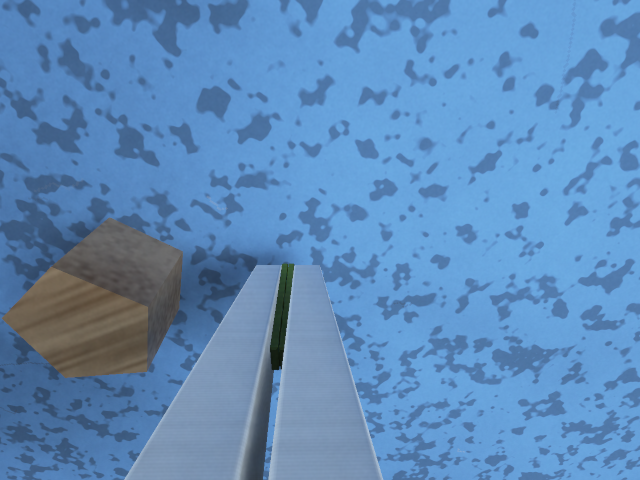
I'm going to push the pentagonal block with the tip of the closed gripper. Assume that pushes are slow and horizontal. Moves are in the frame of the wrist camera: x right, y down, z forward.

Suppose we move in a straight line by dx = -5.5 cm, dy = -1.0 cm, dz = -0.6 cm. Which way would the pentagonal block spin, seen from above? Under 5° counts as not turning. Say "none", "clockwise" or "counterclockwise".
counterclockwise
